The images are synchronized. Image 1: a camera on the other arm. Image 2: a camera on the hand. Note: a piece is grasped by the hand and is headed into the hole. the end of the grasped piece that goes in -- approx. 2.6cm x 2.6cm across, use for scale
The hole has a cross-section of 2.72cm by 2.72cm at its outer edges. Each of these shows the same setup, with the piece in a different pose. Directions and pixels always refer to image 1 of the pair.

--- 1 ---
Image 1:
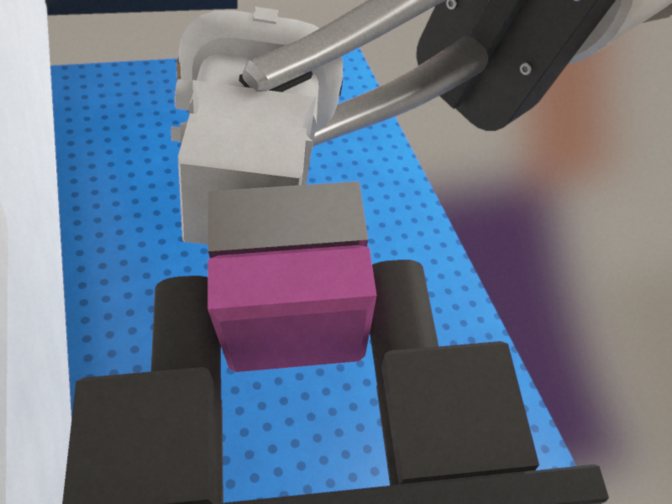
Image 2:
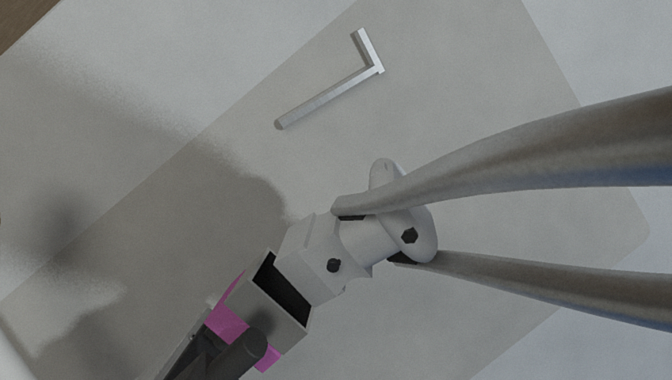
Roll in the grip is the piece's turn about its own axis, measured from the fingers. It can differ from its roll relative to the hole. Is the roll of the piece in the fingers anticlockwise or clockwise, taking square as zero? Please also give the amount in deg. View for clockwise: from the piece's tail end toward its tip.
Clockwise, 7.2 degrees
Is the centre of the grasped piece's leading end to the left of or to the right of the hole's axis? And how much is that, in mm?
Left, 10.6 mm
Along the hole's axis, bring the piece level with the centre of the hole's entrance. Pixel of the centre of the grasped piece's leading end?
(239, 230)
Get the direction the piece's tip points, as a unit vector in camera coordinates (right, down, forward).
[-0.02, 0.76, -0.65]

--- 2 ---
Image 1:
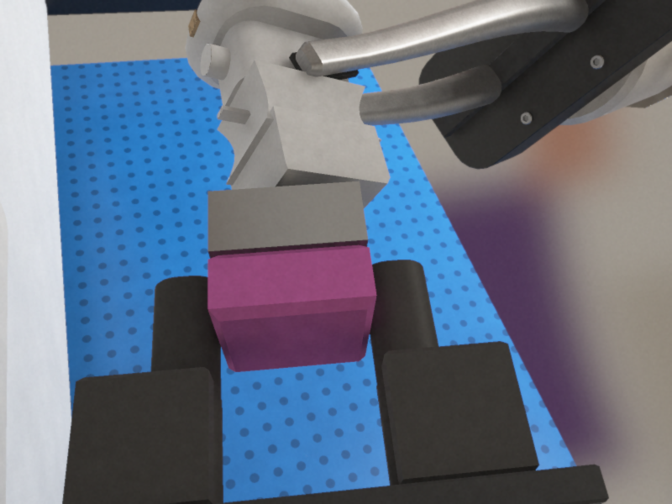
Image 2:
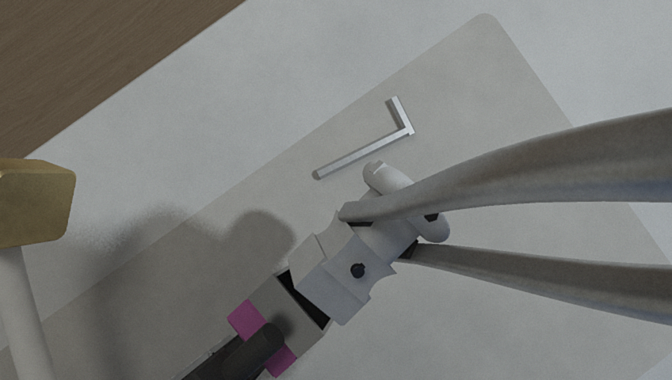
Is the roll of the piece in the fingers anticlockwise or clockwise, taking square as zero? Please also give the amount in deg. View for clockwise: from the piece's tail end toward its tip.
Clockwise, 1.4 degrees
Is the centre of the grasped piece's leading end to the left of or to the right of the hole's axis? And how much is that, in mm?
Right, 6.2 mm
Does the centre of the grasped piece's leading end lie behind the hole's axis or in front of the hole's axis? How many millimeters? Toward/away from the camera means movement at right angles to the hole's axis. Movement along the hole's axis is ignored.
Behind, 0.3 mm
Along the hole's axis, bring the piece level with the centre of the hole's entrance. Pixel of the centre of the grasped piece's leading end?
(315, 225)
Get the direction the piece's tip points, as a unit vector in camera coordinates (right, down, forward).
[0.21, 0.87, -0.45]
